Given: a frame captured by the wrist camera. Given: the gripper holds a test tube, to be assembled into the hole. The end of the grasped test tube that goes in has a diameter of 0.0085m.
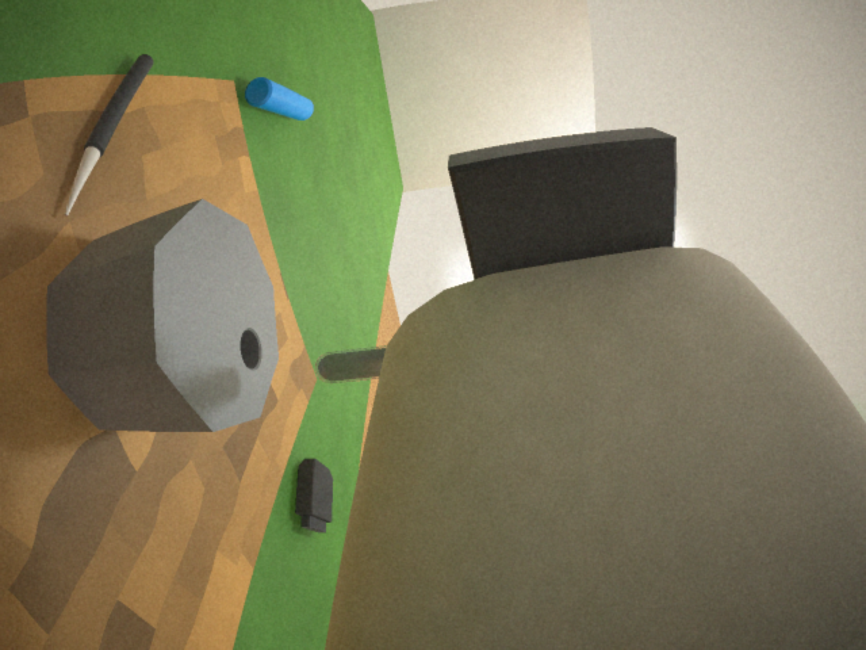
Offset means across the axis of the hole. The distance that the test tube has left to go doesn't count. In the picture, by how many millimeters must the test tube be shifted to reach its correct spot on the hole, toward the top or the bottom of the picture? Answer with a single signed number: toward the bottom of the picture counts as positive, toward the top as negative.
-7.4 mm
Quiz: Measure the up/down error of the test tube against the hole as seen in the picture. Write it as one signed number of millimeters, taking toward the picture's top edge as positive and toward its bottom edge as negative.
-7.4 mm
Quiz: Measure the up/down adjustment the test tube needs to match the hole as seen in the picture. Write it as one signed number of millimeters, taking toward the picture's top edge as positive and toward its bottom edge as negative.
+7.4 mm
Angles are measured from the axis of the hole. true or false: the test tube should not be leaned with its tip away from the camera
false
